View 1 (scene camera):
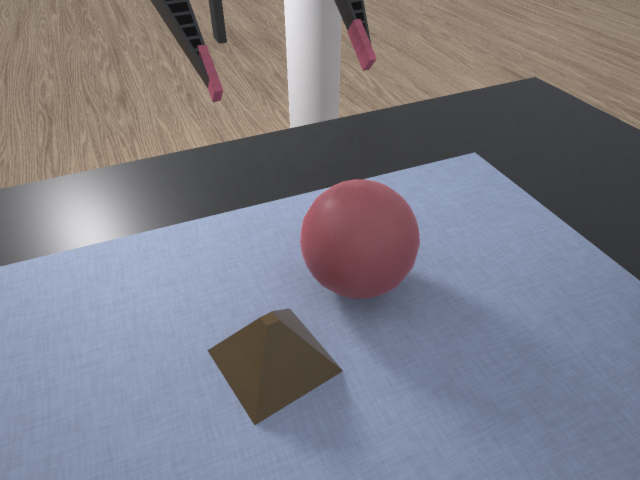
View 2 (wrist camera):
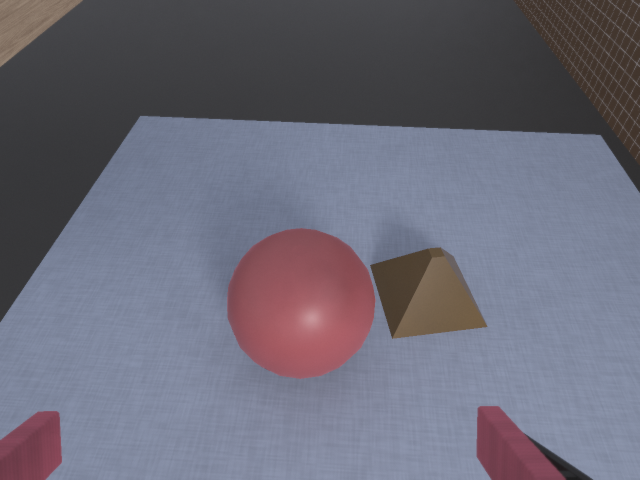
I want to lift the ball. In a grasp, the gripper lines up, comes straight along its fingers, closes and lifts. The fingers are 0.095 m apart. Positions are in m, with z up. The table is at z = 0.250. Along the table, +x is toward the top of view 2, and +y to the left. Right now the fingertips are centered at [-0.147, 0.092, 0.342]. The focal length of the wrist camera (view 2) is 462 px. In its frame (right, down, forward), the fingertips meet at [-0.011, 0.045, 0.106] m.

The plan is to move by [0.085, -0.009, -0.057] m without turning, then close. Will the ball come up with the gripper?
Yes.
